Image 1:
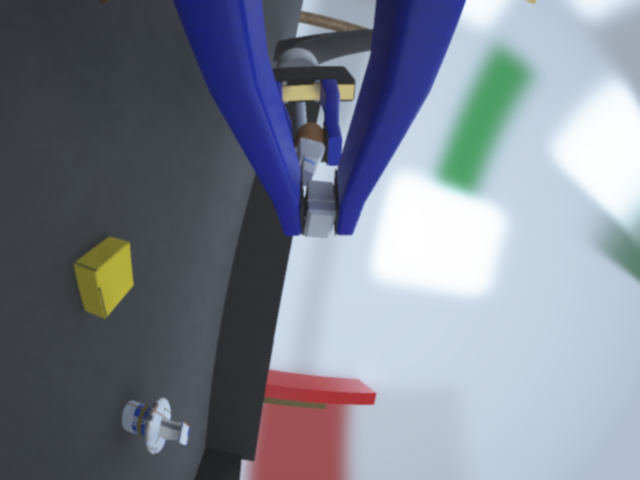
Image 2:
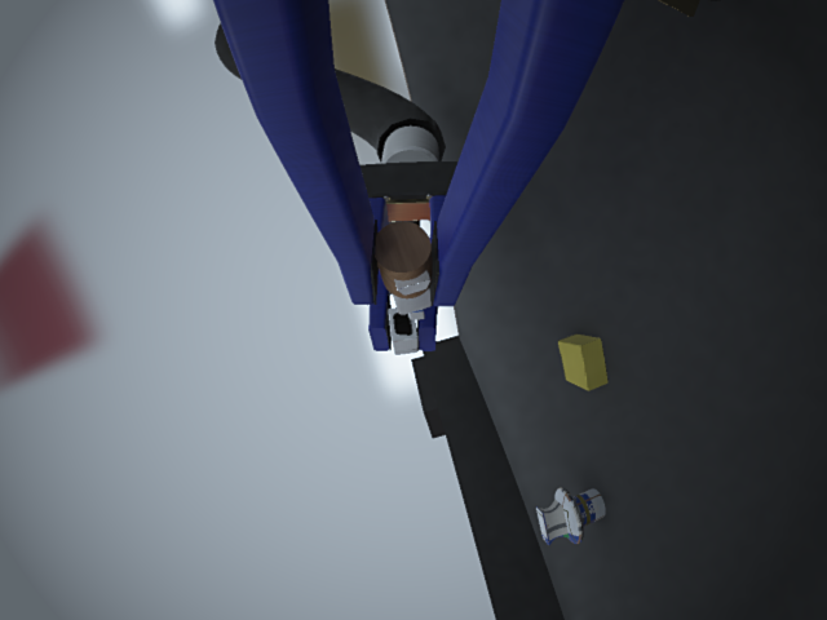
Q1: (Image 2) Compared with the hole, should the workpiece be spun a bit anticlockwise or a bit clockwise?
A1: clockwise
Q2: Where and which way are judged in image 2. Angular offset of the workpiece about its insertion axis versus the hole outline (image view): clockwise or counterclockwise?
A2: counterclockwise
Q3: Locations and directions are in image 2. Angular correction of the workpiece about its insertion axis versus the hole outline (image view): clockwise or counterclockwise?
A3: clockwise
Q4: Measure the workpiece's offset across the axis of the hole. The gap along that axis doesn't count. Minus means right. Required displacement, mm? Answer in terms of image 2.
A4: 6.6 mm
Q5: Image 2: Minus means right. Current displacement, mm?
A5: -6.6 mm
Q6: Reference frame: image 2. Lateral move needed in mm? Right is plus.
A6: -6.6 mm
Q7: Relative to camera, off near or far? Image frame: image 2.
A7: Far
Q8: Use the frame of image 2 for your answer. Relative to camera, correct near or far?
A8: Near
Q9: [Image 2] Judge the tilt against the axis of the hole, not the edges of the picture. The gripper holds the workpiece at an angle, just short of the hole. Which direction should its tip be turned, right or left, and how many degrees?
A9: Left, 4 degrees
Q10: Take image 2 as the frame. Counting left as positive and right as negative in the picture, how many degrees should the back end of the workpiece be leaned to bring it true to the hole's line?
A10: -4°
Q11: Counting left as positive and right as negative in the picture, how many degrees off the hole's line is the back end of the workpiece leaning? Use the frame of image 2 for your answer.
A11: 4°
